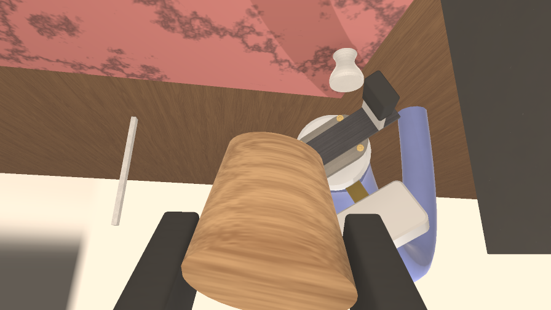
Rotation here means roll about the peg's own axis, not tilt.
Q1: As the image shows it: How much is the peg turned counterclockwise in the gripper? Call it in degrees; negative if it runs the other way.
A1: -13
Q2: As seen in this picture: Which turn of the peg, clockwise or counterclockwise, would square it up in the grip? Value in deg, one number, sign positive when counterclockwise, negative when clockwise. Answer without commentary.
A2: 13
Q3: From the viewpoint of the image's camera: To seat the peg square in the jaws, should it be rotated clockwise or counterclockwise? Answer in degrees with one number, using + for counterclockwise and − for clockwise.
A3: 13
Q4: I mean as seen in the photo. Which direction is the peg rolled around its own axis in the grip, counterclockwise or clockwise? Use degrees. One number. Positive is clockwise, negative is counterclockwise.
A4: 13
